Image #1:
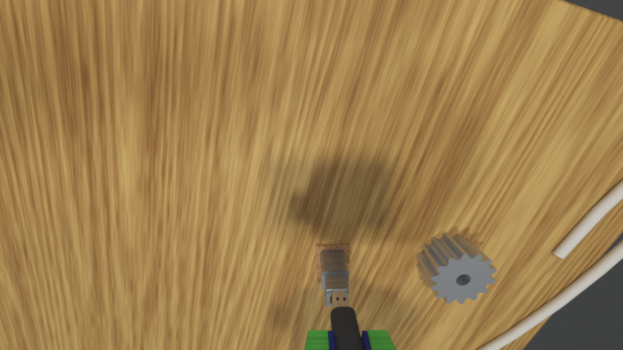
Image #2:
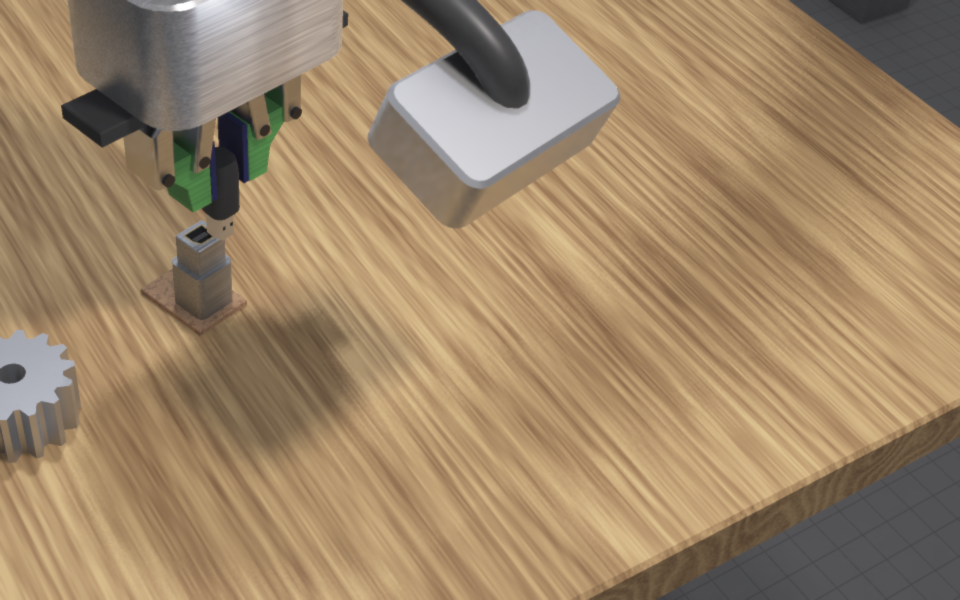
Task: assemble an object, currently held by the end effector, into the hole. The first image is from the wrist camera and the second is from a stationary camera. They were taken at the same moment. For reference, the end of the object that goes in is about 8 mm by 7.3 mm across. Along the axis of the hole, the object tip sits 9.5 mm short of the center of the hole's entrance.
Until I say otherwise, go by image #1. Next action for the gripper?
Twist the object 3° counterclockwise, as seen from its rear end. Move the object 1.3 mm left and 12.4 mm farther from the camera. Then slide it straight in.
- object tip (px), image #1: [339, 295]
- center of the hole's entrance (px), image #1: [337, 298]
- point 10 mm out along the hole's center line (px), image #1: [339, 313]
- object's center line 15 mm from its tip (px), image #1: [343, 320]
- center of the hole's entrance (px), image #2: [200, 235]
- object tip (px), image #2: [221, 232]
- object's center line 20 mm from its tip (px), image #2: [220, 192]
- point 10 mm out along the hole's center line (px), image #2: [198, 215]
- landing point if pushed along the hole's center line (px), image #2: [222, 251]
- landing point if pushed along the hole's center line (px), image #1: [337, 281]

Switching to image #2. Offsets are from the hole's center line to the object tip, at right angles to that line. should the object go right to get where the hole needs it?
no
